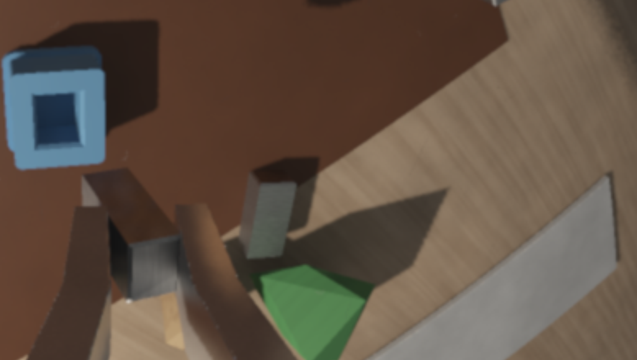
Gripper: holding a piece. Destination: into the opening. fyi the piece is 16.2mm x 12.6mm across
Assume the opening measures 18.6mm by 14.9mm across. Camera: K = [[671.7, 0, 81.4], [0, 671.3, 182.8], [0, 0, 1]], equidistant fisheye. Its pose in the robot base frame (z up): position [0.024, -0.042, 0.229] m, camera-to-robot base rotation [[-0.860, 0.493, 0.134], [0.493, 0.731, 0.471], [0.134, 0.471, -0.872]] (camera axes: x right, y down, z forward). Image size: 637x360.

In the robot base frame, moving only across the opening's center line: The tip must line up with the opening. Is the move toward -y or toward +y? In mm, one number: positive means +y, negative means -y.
-2.9
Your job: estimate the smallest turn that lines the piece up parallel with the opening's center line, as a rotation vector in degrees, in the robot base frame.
[4, 8, 0]
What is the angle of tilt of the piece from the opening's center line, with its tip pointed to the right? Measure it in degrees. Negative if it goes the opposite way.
-9
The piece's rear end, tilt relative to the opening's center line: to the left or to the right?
right
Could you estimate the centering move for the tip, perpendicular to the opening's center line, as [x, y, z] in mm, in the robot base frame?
[5.8, -2.9, 0.0]
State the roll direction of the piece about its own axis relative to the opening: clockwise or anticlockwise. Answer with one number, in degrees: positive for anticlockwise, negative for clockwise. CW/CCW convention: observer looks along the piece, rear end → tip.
0
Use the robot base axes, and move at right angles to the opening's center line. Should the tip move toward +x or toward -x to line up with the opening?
+x
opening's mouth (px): (58, 120)
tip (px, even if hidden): (104, 196)
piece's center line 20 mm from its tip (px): (130, 234)
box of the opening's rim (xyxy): [35, 93, 81, 146]
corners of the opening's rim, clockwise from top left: (35, 96), (80, 93), (81, 143), (38, 146)
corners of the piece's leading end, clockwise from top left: (83, 175), (123, 169), (123, 216), (85, 223)
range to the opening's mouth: 22.7 cm
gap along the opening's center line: 54.1 mm
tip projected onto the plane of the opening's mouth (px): (77, 118)
